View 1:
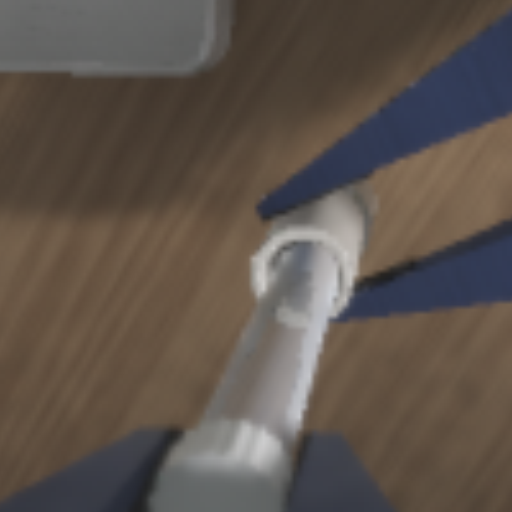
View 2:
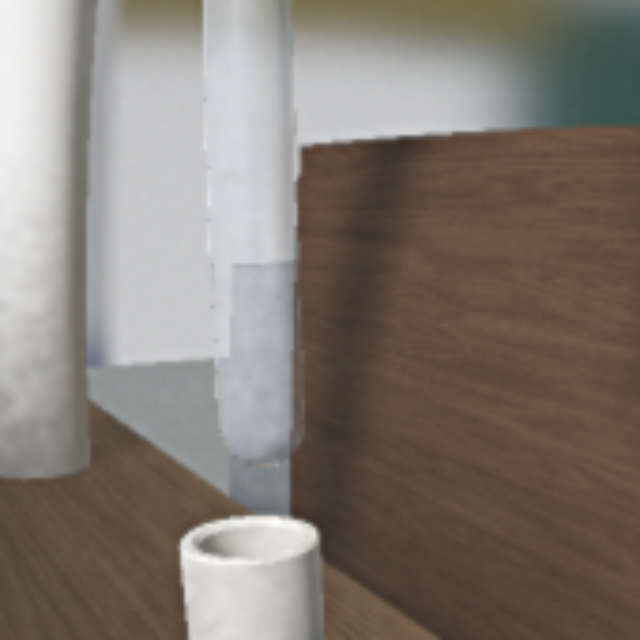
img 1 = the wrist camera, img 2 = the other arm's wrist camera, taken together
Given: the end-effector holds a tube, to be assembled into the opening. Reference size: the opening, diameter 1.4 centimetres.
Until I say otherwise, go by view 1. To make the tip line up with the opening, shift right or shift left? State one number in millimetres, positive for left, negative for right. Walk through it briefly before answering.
Tip at (310, 267), opening at (301, 278)
Gap along the axis ≈ 11.2 mm
Pushed straight in, it lands at (315, 253)
Its miss has a component of 14.5 px right
Scale that way ≈ 5.42 px/mm
Offset = 14.5 / 5.42 = 2.7 mm
=> 2.7

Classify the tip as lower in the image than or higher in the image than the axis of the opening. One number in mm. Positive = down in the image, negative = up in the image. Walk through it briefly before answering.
Tip at (310, 267), opening at (301, 278)
Gap along the axis ≈ 11.2 mm
Pushed straight in, it lands at (315, 253)
Its miss has a component of 25.0 px up in the image
Scale that way ≈ 5.31 px/mm
Offset = 25.0 / 5.31 = 4.7 mm
=> -4.7

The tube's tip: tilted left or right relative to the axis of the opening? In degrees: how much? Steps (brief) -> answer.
Tip at (310, 267)
50 mm back along its center line: (277, 352)
If it were straight, that would be at (277, 352)
The difference has a component of 0.0 px left
At about 7.31 px/mm, that's 0.0 / 7.31 = 0.0 mm
Its tail end leans asin(0.0 / 50) = 0° that way
=> 0°

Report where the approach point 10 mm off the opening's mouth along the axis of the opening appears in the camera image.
(296, 291)

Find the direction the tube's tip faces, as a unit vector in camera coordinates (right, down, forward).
[0.01, -0.22, 0.97]

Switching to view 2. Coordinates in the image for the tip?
(264, 464)

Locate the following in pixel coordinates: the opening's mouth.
(249, 536)

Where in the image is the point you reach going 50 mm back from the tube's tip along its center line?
(248, 62)

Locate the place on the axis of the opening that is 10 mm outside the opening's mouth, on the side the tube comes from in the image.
(244, 465)

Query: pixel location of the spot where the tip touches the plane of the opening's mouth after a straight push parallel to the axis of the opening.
(269, 547)

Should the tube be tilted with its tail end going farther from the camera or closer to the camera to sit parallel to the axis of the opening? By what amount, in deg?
0°
